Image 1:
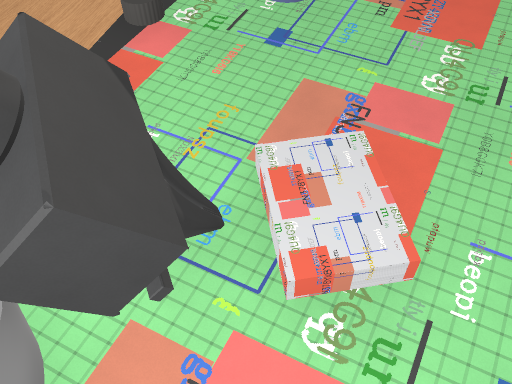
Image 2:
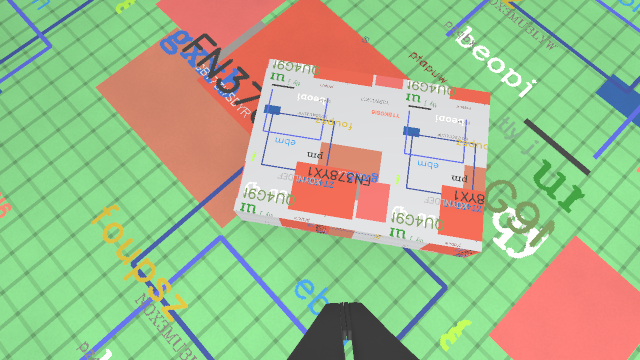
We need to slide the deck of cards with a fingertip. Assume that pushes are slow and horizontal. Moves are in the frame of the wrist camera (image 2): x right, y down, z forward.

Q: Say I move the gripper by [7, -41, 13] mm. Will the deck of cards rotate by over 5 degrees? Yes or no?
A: No

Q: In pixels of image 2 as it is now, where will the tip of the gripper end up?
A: [359, 192]

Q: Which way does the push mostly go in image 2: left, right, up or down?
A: up

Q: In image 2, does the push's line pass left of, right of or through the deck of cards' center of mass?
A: Through it

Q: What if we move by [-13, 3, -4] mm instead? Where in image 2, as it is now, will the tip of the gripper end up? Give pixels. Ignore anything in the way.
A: [307, 317]

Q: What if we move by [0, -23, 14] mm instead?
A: [341, 237]

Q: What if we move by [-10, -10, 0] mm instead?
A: [316, 278]

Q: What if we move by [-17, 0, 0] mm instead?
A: [296, 306]
